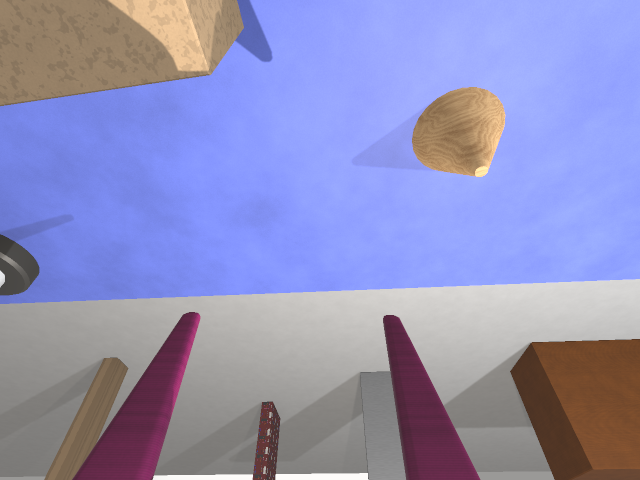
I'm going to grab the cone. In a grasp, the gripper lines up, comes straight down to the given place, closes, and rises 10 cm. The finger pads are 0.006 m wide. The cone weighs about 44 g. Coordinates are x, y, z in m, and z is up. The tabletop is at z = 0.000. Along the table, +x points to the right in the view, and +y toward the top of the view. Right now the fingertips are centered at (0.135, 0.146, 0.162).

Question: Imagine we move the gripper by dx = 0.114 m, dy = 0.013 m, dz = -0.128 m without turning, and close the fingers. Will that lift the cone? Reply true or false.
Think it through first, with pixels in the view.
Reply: Open fingertips: (418, 139) and (532, 141)
Their height above the table: 0.034 m
Way in: clear.
The fingers overlap it by 0.011 m from their tips.
They meet a corner or a slope.
That's too steep for friction to hold.
Answer: false

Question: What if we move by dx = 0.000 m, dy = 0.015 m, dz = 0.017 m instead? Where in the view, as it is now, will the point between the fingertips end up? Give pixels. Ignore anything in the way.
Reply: (285, 334)

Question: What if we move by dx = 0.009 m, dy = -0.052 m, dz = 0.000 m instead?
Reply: (315, 372)

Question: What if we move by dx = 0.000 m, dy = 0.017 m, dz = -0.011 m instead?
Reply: (291, 270)

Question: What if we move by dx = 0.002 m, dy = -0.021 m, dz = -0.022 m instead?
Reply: (300, 301)

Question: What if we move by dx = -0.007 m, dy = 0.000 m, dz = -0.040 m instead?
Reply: (283, 248)

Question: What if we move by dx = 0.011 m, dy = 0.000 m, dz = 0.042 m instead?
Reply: (316, 426)

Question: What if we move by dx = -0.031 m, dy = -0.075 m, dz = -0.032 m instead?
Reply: (253, 338)
